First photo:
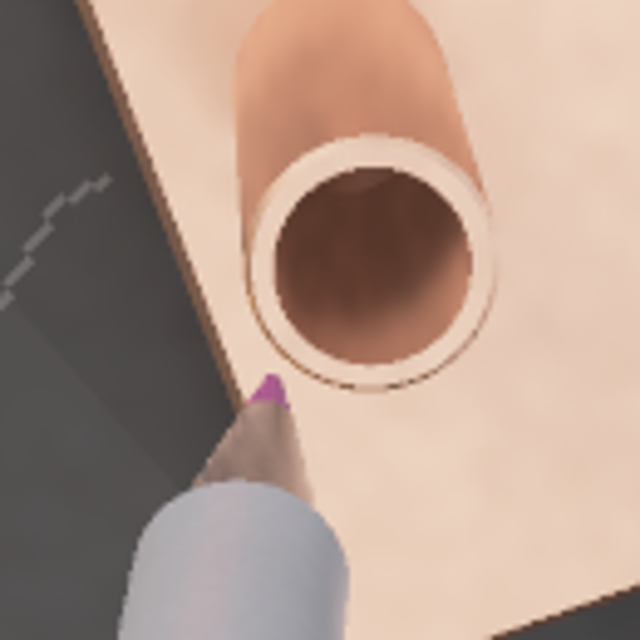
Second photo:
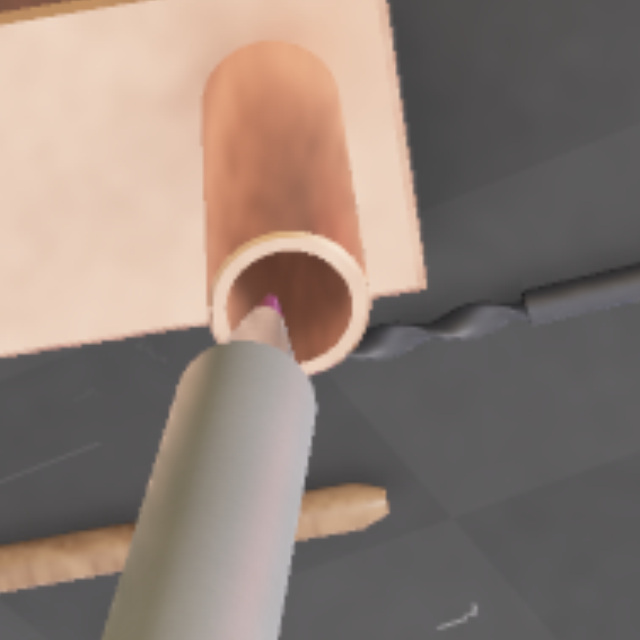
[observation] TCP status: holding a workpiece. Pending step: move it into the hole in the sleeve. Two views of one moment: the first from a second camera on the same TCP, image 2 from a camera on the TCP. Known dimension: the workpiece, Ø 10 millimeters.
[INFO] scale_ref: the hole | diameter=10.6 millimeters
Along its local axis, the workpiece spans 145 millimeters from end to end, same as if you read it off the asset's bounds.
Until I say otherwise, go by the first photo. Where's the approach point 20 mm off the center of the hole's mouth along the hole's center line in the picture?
[391, 375]
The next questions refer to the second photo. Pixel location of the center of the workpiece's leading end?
[270, 300]
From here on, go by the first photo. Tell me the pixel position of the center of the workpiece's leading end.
[272, 382]
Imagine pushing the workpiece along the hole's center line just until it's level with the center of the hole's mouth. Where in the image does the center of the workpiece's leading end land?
[268, 325]
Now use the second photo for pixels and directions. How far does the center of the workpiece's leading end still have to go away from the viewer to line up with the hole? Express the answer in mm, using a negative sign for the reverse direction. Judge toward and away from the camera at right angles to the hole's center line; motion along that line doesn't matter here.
6.1
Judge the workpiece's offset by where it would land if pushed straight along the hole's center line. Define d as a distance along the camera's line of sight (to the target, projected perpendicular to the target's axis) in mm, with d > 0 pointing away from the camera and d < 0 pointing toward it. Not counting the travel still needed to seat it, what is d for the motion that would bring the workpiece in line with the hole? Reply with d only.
6.1
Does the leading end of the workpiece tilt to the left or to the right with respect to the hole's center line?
Right
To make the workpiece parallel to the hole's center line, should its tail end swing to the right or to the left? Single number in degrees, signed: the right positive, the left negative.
6
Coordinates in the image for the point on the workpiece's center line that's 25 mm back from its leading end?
[241, 423]
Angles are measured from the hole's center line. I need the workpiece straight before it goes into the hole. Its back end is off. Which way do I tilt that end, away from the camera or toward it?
Away from the camera.
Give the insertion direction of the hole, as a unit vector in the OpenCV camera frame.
[-0.02, -0.52, 0.85]
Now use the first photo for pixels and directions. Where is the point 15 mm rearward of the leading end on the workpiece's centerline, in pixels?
[251, 514]
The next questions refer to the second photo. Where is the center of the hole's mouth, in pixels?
[289, 308]
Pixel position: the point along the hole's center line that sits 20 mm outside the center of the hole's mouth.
[299, 426]
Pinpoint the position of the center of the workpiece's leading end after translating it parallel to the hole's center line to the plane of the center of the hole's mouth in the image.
[266, 242]
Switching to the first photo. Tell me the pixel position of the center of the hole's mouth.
[372, 267]
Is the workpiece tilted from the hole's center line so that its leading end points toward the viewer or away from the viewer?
Toward
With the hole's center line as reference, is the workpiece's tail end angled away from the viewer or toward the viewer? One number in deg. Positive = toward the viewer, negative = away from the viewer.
-7
